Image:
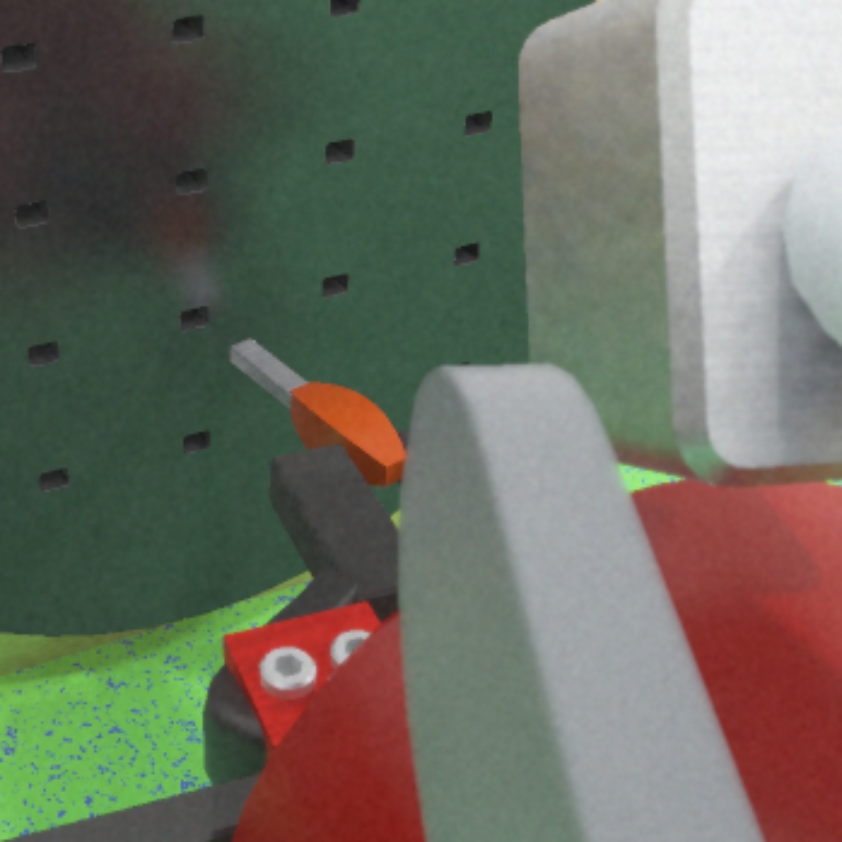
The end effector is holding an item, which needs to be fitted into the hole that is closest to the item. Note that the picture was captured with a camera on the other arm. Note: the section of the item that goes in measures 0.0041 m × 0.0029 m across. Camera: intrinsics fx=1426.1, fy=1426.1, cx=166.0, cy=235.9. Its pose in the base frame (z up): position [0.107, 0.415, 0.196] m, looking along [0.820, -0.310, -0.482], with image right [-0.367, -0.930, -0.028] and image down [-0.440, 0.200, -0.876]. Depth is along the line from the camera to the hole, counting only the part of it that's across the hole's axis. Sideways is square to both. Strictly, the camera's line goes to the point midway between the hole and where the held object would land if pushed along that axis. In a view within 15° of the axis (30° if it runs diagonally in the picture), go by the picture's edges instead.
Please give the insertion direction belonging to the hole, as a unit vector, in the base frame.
[1.00, 0.00, 0.00]
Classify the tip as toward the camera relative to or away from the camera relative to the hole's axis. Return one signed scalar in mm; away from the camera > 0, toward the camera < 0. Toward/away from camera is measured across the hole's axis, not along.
5.6
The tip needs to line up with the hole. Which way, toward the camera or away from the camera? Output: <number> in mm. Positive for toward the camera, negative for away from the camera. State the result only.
5.6
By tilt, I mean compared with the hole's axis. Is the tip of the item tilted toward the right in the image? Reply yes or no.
no
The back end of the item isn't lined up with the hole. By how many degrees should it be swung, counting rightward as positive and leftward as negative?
-9°
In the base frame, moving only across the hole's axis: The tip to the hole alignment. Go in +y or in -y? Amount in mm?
+y, 5.0 mm
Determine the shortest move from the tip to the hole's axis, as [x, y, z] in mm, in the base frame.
[0.0, 5.0, 3.5]
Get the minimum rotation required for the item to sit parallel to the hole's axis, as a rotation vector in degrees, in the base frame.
[0, 1, -11]
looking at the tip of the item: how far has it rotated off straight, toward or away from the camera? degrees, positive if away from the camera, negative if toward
-6°
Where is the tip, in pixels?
[240, 349]
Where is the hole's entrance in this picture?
[194, 318]
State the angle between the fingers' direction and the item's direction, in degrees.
17°
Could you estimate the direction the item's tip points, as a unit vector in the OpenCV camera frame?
[-0.54, -0.40, 0.74]
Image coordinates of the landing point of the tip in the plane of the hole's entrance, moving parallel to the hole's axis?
[224, 330]
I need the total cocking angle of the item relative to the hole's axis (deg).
11°
